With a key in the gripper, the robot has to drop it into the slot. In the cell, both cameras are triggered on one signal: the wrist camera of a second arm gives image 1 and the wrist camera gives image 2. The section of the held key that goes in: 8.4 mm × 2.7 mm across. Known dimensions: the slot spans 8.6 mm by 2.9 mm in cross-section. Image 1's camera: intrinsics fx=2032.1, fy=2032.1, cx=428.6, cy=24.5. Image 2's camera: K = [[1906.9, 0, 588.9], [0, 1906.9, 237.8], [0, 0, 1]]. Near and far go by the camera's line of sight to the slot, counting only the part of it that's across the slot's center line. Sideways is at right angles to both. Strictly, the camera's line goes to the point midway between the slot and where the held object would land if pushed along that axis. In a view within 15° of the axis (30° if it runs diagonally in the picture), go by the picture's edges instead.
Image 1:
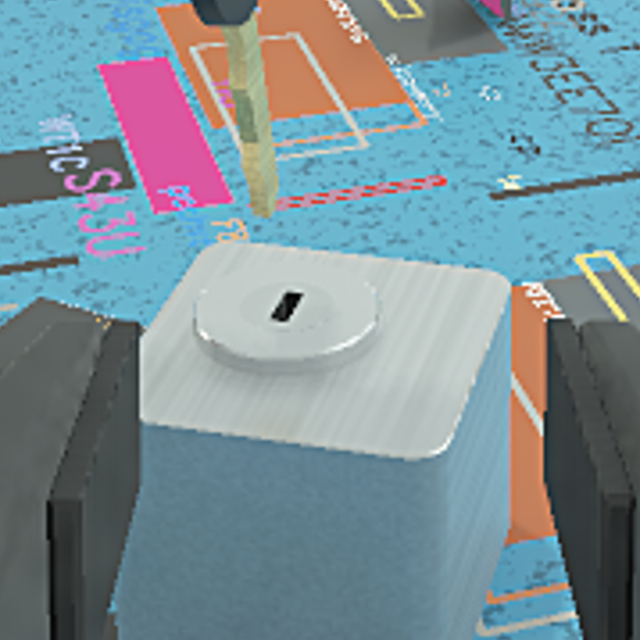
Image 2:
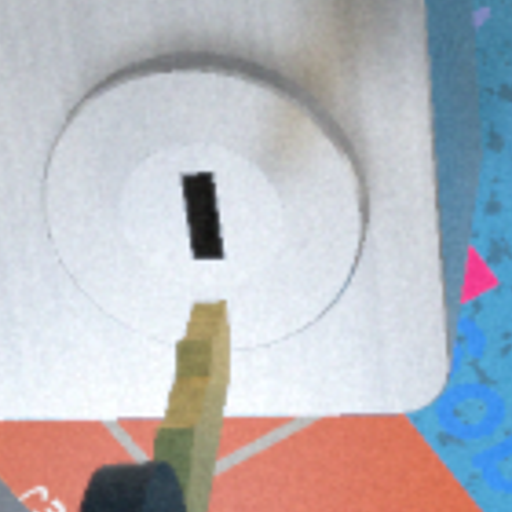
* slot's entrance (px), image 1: x=286, y=306
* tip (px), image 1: x=264, y=213
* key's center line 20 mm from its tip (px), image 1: x=247, y=92
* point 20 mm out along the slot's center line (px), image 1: x=282, y=189
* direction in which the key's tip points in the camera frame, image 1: [0.10, 0.92, 0.38]
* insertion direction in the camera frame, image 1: [0.01, 0.92, 0.39]
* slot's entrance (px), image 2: x=202, y=216
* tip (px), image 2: x=211, y=314
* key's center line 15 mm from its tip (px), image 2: x=191, y=413
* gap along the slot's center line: 15 mm
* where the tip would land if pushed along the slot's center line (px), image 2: x=243, y=229
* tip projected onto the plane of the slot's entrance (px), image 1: x=268, y=299
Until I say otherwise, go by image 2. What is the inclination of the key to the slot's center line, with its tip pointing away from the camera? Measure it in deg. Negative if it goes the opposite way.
3
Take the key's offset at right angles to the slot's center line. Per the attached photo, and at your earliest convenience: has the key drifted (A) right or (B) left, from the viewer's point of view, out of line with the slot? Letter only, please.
A
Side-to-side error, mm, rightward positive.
4 mm
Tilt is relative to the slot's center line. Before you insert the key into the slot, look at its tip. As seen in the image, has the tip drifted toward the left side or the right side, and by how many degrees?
The left side, 5 degrees
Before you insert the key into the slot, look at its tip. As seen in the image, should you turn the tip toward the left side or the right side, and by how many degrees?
The right side, 5 degrees
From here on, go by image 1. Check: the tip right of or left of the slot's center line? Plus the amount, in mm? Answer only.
3 mm left
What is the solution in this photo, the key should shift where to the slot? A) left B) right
B
